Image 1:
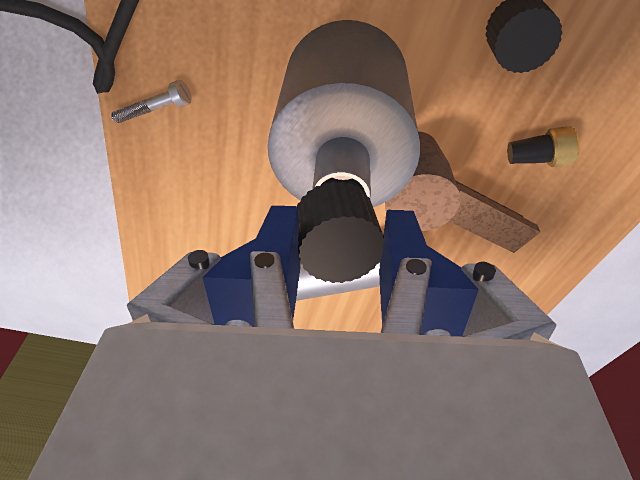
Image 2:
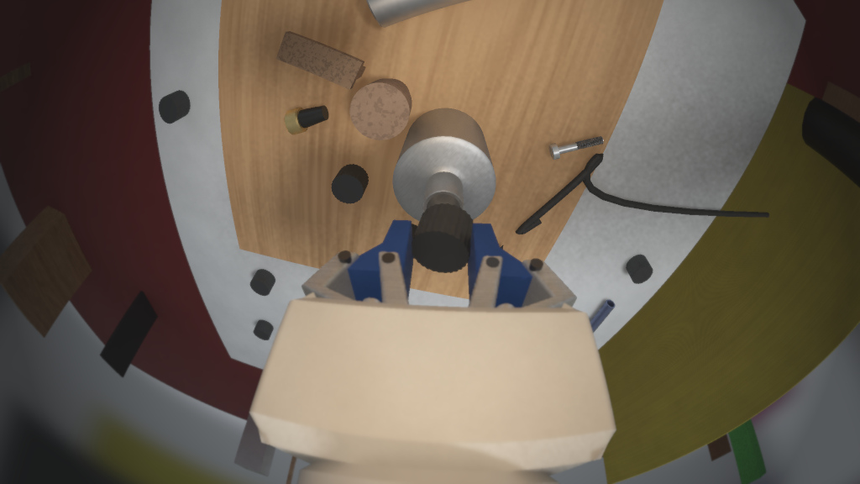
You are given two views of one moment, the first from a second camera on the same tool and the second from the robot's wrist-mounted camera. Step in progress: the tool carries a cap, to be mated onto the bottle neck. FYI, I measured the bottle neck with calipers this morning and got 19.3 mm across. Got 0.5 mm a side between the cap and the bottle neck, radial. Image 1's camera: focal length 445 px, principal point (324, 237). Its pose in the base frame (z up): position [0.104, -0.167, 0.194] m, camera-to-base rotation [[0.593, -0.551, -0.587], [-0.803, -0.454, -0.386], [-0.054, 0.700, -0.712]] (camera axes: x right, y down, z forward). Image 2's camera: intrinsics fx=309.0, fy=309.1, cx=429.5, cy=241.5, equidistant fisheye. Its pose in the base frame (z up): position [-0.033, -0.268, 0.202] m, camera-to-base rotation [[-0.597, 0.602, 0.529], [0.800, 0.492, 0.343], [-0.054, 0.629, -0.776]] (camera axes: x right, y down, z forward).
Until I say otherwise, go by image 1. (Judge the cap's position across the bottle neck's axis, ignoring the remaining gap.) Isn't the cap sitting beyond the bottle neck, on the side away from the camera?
No
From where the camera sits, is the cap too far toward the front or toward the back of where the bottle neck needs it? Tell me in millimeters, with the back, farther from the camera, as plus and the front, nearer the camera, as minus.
-1.3 mm
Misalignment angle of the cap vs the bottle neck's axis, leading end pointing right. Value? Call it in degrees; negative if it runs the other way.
-10
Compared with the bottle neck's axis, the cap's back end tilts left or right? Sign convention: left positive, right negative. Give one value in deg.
-10
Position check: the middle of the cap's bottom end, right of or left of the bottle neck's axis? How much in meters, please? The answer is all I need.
Left, 0.0020 m
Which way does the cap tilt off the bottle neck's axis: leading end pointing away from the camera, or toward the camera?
Away
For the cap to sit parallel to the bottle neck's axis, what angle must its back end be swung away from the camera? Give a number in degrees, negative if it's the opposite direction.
+6
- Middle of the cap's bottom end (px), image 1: (333, 215)
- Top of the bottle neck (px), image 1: (341, 195)
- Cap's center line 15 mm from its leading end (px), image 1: (341, 246)
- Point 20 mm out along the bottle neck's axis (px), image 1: (339, 238)
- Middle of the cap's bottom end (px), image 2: (447, 225)
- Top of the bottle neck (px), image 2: (443, 208)
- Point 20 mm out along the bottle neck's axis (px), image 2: (442, 234)
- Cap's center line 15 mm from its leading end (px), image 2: (440, 249)
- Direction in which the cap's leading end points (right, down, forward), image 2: [0.23, -0.69, 0.69]
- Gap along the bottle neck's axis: 0.0113 m
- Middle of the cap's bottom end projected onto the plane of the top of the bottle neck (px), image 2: (447, 211)
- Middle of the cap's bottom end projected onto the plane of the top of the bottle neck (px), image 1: (335, 192)
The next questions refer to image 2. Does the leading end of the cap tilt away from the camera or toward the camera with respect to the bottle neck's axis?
Toward
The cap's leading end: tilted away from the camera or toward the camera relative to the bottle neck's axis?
Toward
